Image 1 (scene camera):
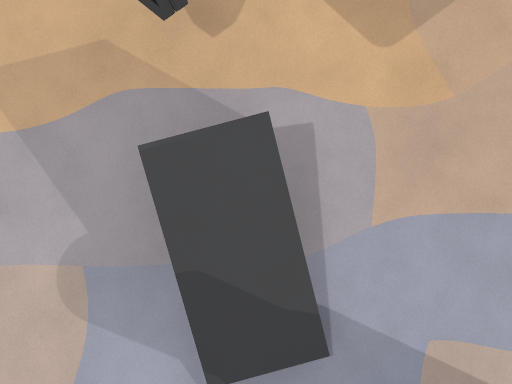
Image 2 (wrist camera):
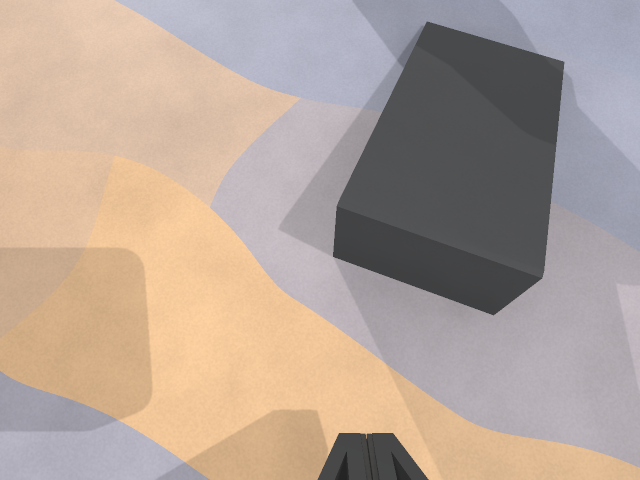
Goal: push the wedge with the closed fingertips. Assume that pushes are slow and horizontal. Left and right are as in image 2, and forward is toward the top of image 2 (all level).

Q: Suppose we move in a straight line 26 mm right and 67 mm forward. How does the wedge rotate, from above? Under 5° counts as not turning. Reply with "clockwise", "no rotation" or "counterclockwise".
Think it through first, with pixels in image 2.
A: The push goes from [365, 455] to [455, 179].
In image 2, it goes mostly up.
The center of mass is at [453, 170]. Projected to the push's height, it's at [470, 135].
The push's line passes through the center of mass.
Pushing up, through the center of mass, slides it with almost no turn.
Answer: no rotation
